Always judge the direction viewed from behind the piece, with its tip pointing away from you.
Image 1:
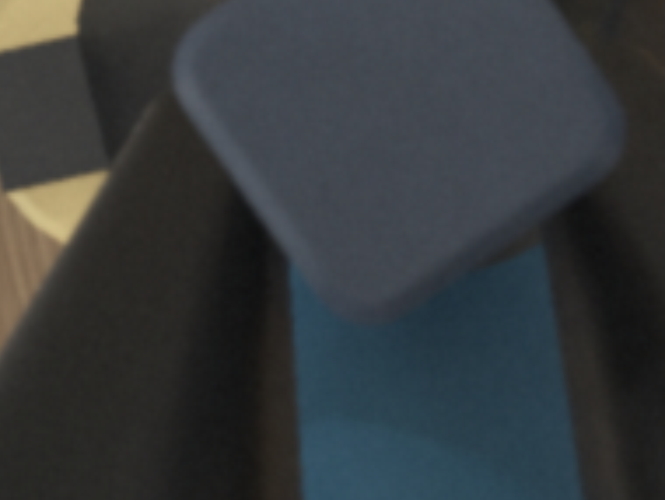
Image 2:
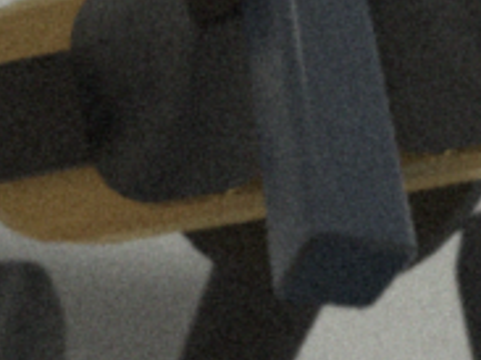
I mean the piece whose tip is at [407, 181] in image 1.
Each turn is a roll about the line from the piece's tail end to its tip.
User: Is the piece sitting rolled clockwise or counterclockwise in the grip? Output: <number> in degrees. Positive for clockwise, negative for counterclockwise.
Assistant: -29
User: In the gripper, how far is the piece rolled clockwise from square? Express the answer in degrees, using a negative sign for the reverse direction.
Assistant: -29
